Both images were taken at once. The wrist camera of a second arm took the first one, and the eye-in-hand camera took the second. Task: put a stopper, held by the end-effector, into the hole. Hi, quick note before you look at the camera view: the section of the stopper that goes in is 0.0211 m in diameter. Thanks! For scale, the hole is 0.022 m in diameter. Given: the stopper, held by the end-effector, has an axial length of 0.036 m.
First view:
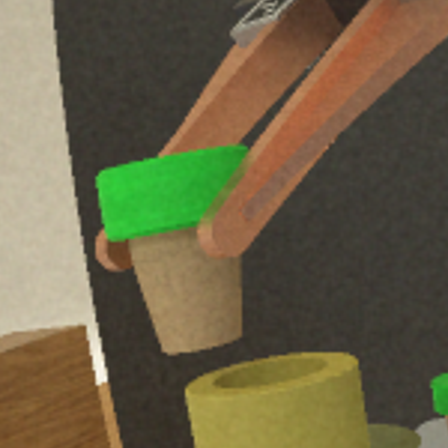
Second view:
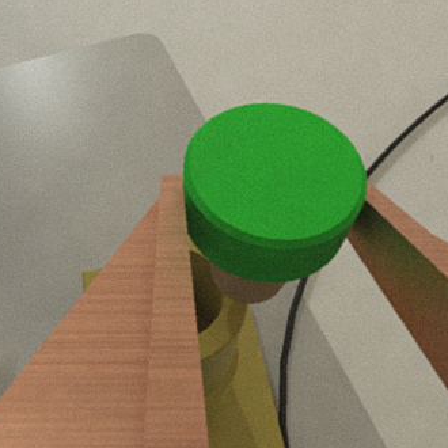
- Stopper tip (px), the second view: (247, 269)
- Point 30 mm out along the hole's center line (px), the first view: (246, 212)
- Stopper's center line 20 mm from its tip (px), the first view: (184, 241)
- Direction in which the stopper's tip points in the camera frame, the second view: [0.00, 0.57, 0.82]
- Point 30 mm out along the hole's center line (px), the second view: (176, 221)
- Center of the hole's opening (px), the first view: (270, 372)
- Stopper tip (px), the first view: (202, 342)
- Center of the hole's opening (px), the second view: (174, 291)
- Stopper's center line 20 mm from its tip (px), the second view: (260, 219)
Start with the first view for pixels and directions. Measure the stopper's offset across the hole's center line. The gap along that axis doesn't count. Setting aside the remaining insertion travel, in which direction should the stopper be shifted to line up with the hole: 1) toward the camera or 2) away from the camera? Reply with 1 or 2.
1
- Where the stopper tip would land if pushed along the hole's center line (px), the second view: (244, 281)
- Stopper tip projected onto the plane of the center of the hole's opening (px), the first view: (208, 373)
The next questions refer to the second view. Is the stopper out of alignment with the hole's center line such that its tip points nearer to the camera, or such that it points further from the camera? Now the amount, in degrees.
1° nearer
